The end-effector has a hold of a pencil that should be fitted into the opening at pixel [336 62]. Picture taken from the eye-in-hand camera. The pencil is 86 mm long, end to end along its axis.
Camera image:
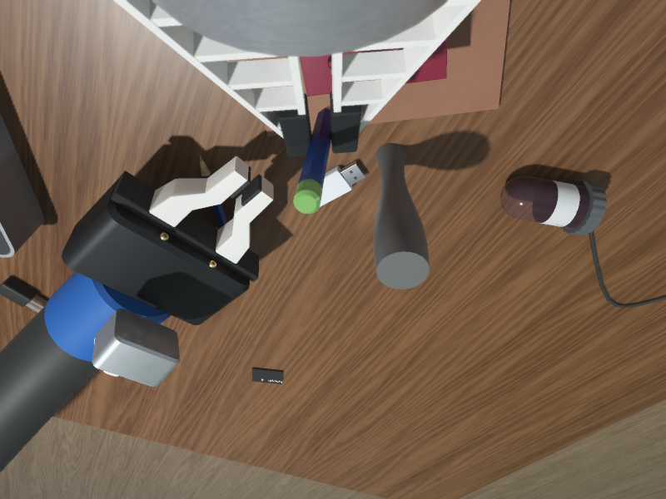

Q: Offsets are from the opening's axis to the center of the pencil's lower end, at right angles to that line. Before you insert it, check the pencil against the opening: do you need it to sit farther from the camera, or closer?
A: Closer

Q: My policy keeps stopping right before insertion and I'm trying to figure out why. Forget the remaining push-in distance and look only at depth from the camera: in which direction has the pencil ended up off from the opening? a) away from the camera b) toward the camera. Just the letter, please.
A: a

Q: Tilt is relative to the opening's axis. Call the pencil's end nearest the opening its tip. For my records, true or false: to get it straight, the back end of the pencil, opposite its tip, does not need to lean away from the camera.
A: False

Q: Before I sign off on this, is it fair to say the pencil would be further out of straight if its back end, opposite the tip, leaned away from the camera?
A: No

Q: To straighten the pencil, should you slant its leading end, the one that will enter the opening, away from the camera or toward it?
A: toward
